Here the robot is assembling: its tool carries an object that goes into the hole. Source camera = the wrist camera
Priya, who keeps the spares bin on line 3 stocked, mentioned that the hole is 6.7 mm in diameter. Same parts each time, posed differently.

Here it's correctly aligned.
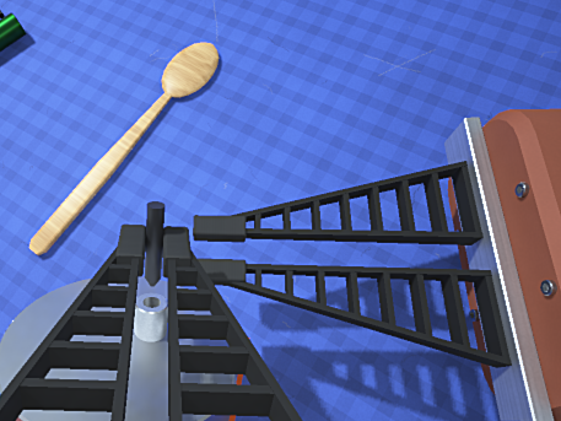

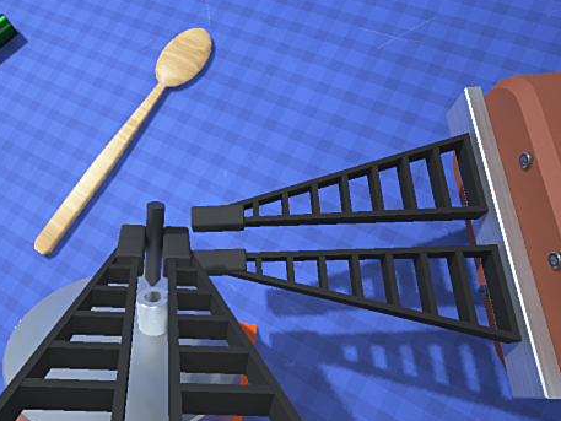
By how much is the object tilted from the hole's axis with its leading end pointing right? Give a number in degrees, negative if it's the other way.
-4

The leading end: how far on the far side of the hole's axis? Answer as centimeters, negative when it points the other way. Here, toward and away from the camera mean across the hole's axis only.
-0.12

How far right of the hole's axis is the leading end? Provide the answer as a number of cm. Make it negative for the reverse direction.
-0.01
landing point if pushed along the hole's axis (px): (153,298)

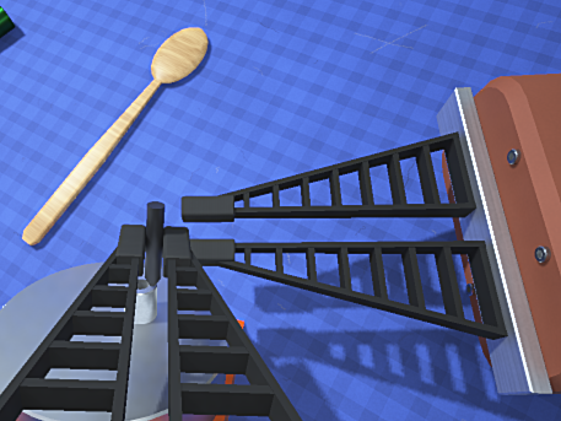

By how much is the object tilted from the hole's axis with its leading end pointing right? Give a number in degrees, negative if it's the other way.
-2

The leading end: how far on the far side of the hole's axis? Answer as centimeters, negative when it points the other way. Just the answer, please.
-0.21

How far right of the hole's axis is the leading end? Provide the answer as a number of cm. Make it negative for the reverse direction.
0.45
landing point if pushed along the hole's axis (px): (152,287)
